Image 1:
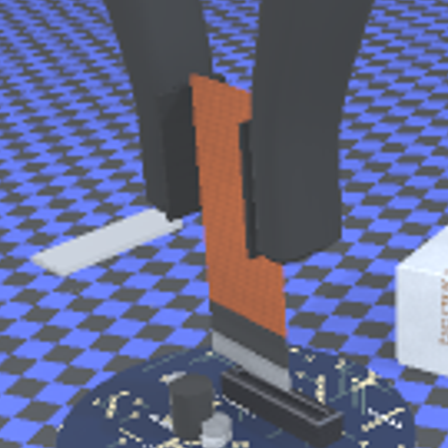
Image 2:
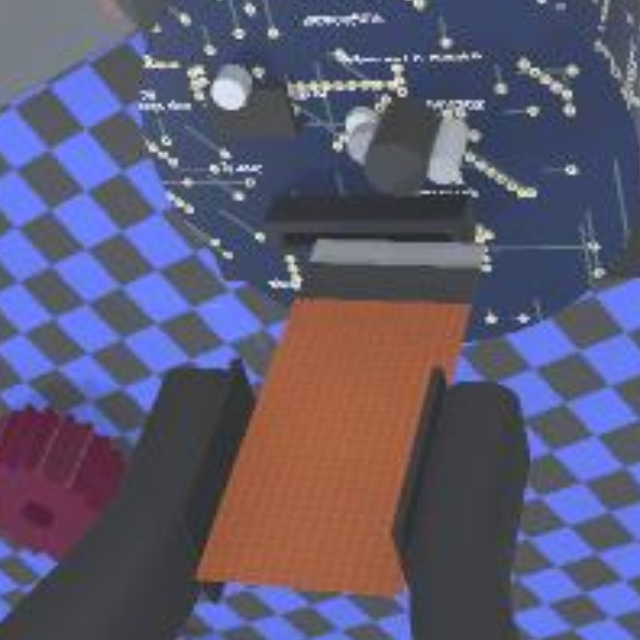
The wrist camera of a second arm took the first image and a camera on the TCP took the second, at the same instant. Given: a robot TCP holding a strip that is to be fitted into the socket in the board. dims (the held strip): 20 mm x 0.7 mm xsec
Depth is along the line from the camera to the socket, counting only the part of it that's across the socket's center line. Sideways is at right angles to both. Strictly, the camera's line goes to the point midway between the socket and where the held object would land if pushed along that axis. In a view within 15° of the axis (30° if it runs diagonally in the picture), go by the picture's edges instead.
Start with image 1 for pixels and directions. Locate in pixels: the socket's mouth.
[279, 390]
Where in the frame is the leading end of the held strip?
[250, 369]
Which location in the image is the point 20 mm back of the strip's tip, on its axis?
[242, 262]
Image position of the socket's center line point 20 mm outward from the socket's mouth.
[273, 284]
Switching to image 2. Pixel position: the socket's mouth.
[365, 239]
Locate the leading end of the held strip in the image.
[400, 244]
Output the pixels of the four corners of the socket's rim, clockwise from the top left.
[281, 234], [449, 233], [452, 244], [284, 245]
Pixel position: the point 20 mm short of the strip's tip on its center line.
[361, 366]
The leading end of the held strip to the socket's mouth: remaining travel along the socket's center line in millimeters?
2.8 mm
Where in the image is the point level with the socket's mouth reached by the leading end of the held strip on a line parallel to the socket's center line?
[405, 228]
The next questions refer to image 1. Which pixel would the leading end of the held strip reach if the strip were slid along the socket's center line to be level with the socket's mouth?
[251, 383]
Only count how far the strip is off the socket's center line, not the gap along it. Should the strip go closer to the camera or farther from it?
Closer
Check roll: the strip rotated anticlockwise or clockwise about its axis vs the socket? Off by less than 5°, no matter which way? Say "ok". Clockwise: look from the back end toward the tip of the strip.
ok
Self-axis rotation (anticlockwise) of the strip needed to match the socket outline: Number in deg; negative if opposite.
2
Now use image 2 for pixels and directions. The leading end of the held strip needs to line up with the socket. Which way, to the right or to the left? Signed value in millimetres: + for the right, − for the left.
-4.0
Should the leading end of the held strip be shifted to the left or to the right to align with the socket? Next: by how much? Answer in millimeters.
4.0 mm left
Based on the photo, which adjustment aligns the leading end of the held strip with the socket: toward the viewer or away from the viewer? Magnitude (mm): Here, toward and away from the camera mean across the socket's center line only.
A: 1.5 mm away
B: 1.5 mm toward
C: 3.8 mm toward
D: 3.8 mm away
D
